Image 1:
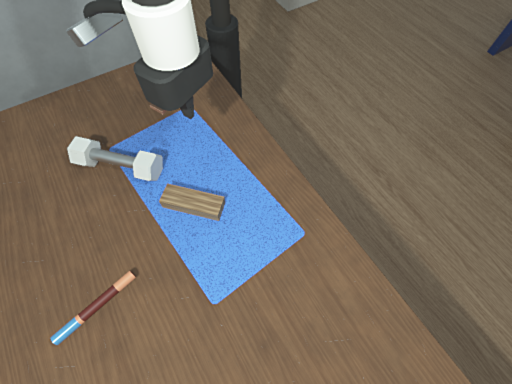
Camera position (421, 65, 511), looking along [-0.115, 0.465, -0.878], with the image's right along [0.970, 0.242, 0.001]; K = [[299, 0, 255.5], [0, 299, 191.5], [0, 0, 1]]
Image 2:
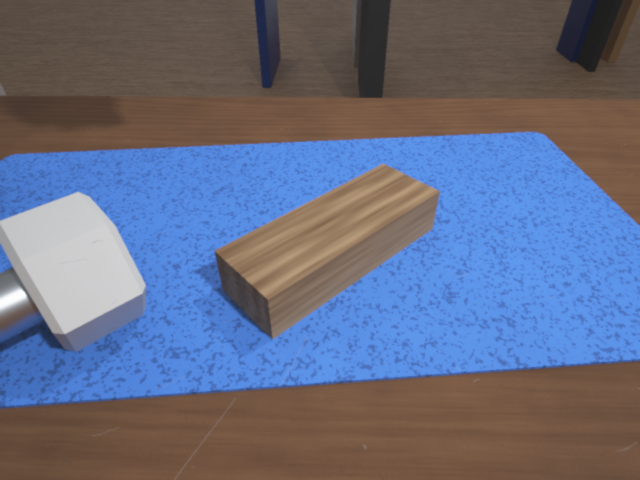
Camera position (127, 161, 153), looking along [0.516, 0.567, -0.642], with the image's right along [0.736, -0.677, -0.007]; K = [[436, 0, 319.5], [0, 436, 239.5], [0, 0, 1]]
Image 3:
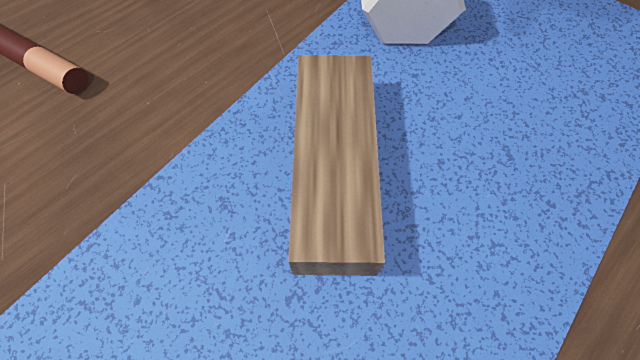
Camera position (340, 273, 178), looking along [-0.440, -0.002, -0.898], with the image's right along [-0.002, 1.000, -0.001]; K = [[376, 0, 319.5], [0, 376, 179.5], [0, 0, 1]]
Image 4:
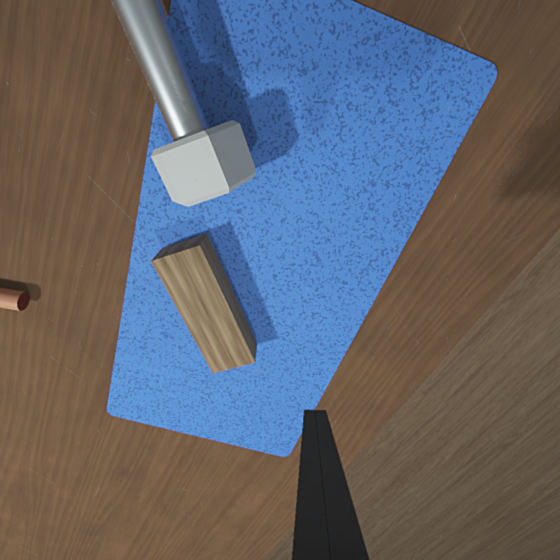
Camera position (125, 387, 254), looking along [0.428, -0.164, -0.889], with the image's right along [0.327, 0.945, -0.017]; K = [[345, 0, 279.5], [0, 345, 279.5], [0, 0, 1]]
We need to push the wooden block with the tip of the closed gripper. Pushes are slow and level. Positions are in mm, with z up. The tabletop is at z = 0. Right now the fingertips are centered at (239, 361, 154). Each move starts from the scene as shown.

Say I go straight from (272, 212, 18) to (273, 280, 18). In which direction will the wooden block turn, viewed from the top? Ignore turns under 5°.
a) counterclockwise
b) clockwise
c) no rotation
a

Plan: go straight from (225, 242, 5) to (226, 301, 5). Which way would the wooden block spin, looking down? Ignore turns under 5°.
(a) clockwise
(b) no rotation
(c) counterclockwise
a

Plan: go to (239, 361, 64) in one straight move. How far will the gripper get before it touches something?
All the way

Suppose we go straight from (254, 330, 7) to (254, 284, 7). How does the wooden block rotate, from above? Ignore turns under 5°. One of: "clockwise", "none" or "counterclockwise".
clockwise

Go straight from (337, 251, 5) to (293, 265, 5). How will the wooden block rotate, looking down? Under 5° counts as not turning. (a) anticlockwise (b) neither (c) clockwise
b

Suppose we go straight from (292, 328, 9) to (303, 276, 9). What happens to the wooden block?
It slides, and turns clockwise by about 20° (seen from above).

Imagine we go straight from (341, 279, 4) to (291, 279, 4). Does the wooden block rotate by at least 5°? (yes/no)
no

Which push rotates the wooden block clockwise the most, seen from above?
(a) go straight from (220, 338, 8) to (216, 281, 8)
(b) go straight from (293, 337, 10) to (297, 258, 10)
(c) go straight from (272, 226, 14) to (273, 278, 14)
(b)
